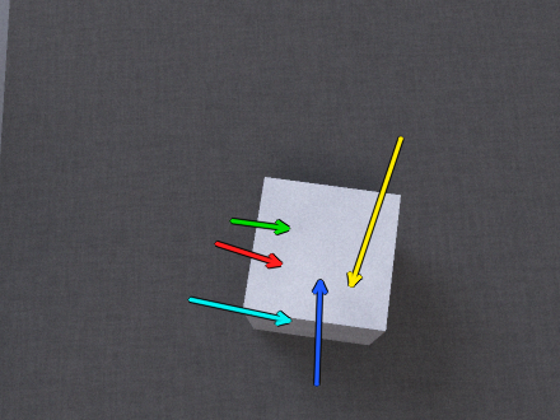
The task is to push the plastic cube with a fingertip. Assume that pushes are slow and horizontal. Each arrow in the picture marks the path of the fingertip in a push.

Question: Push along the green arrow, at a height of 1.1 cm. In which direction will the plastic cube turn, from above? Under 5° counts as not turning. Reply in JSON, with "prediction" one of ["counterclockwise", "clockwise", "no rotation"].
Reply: {"prediction": "clockwise"}
